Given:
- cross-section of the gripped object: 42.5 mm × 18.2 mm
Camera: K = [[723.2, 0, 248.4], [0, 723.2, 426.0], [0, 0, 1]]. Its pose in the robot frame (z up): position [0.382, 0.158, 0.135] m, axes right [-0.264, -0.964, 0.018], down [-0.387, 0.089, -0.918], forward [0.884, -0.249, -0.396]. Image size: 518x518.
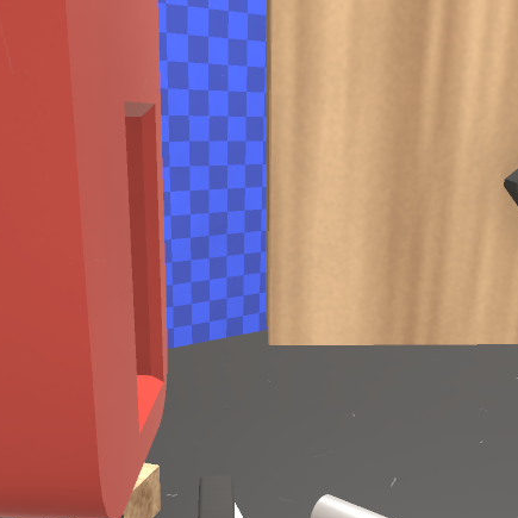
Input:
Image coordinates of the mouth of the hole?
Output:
[147, 266]
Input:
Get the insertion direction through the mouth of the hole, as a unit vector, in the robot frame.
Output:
[0.31, 0.95, 0.00]
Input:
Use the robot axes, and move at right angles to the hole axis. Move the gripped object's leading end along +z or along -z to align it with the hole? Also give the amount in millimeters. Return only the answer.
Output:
16.1 mm -z
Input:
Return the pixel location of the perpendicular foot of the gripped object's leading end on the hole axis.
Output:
[267, 270]
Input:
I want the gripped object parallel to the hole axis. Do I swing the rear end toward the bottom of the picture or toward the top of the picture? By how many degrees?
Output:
2 deg down
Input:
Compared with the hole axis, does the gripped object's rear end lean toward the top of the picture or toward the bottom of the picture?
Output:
up
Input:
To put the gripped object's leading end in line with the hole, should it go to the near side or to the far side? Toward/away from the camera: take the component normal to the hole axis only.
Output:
far side
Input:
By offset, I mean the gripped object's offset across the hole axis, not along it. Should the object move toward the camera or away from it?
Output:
away
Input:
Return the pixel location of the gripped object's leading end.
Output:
[267, 173]
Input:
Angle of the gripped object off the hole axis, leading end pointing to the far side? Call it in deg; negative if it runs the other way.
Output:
-2
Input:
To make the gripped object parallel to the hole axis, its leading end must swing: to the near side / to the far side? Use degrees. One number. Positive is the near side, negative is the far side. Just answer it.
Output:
-2
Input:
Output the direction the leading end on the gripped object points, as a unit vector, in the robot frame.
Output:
[0.27, 0.96, -0.02]
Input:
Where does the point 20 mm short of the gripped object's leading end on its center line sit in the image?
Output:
[416, 172]
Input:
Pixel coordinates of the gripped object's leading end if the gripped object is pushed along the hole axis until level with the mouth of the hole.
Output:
[121, 169]
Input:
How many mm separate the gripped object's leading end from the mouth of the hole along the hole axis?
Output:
19.7 mm
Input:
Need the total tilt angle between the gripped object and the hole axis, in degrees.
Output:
3
